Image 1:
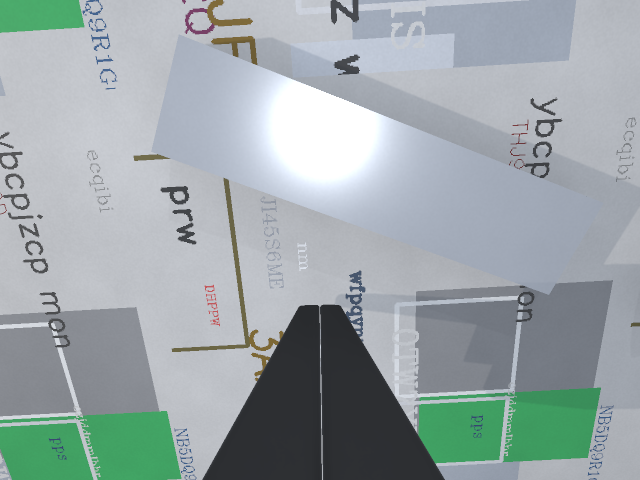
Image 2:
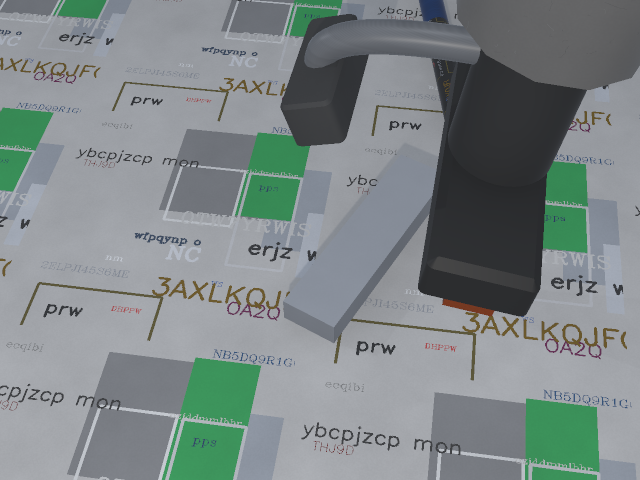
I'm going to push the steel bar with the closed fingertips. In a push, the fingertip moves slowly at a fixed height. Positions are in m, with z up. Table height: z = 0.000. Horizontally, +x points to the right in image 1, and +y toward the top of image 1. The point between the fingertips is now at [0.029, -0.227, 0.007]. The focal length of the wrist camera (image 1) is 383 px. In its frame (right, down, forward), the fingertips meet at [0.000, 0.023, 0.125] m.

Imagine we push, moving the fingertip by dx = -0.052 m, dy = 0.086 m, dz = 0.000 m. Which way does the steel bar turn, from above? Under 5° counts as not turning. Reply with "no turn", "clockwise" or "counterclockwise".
clockwise

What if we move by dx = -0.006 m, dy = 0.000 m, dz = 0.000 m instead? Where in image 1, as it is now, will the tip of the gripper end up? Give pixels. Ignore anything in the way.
[301, 309]

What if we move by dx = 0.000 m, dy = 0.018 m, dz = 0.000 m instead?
[319, 256]
